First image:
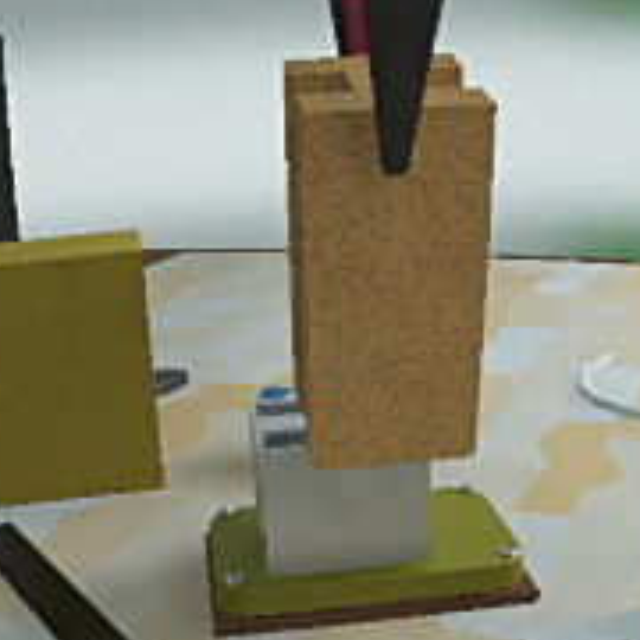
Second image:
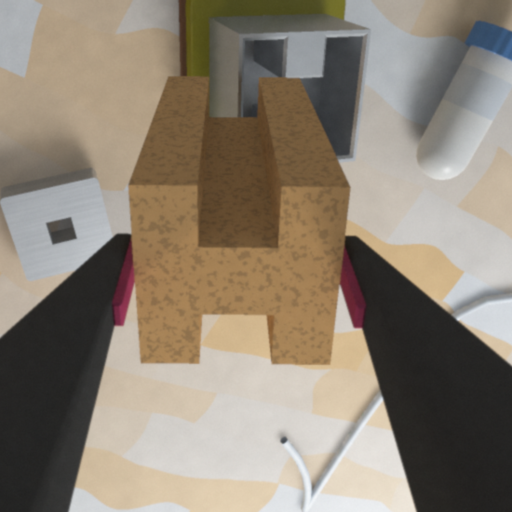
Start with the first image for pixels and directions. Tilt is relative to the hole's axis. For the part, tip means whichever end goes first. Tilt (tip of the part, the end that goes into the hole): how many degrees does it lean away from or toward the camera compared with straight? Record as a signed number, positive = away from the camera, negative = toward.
16°
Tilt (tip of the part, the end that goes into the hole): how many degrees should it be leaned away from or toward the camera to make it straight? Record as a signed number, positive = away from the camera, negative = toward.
-16°
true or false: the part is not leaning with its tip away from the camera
false
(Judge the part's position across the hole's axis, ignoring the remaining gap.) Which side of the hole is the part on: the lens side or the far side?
the lens side
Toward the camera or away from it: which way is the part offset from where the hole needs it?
Toward
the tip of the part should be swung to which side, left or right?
right
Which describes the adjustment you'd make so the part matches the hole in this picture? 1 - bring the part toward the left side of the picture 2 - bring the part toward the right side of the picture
1
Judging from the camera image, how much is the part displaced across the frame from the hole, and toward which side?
12.9 mm toward the right
